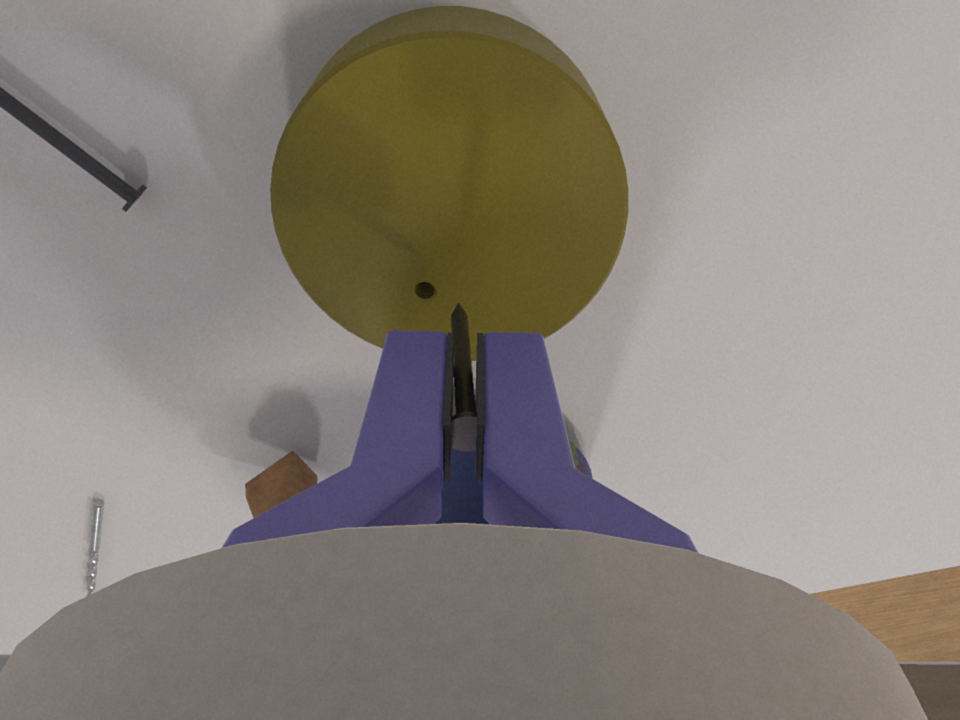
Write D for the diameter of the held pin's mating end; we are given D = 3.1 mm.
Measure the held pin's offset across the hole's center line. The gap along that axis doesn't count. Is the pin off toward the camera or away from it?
toward
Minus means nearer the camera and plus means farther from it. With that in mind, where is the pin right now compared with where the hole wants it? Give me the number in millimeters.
-3.4 mm
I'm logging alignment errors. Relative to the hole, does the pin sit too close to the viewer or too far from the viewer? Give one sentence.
It sits too close to the viewer.
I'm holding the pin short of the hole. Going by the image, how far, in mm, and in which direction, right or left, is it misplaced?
6.7 mm, right
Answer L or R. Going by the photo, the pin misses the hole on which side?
R
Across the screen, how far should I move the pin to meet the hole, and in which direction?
6.7 mm to the left
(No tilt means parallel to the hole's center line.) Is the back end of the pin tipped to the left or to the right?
right
